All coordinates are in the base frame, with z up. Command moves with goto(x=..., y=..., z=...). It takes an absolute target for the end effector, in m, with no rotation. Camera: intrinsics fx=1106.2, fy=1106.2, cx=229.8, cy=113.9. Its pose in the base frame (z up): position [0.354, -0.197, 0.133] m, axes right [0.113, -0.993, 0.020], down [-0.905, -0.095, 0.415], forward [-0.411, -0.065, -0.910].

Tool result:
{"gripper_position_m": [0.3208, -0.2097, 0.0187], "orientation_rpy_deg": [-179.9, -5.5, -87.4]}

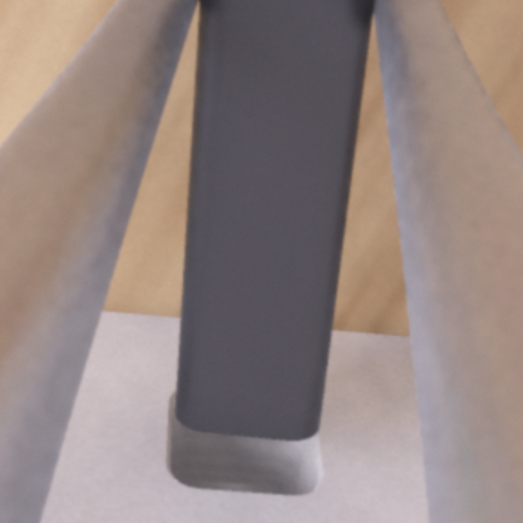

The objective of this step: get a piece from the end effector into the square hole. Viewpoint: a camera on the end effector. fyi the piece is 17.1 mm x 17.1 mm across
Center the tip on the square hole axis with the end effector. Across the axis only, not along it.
goto(x=0.3208, y=-0.2098, z=0.0187)
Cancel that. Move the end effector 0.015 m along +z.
goto(x=0.3208, y=-0.2097, z=0.0337)
